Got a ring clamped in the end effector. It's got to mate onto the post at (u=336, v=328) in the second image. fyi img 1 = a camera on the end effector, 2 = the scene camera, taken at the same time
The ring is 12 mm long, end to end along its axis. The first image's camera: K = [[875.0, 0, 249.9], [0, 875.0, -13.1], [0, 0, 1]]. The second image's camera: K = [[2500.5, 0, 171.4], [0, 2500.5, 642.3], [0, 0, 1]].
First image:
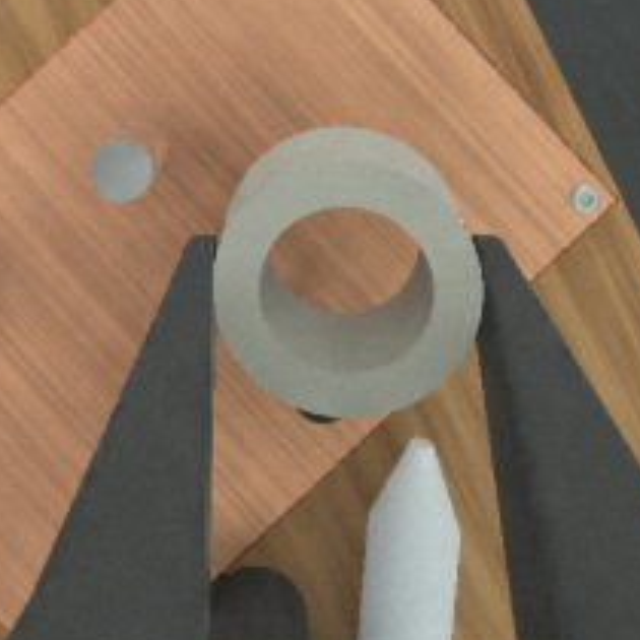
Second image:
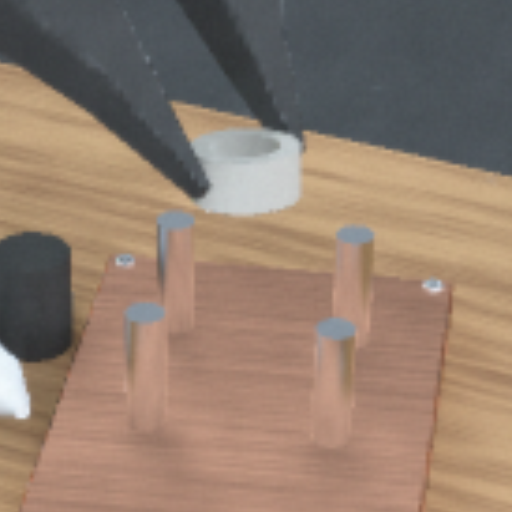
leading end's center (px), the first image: [342, 240]
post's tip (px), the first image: [121, 170]
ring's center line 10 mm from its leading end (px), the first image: [345, 281]
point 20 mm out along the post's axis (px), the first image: [99, 195]
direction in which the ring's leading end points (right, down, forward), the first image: [0.07, -0.11, 0.99]
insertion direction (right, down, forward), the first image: [0.00, 0.03, 1.00]
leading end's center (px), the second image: [245, 196]
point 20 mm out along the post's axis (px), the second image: [339, 257]
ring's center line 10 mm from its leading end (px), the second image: [244, 154]
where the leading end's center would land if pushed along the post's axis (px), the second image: [241, 370]
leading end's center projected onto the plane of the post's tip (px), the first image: [311, 166]
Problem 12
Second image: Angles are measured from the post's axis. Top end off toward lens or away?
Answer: away
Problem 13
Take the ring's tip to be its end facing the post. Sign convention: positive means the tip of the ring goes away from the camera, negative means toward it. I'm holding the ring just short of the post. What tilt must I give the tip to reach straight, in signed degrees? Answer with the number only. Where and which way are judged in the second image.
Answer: 9
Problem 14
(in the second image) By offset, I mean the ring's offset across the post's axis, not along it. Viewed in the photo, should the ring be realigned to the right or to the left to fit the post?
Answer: Right
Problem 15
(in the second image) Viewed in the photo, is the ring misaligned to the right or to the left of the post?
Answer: Left
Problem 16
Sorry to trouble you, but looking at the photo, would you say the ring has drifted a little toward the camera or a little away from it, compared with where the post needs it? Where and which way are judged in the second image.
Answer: toward
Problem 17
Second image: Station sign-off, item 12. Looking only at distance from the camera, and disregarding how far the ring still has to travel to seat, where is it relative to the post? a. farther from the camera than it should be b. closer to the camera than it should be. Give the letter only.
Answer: b
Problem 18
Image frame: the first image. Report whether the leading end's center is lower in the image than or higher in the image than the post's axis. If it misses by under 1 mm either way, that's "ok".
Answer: ok
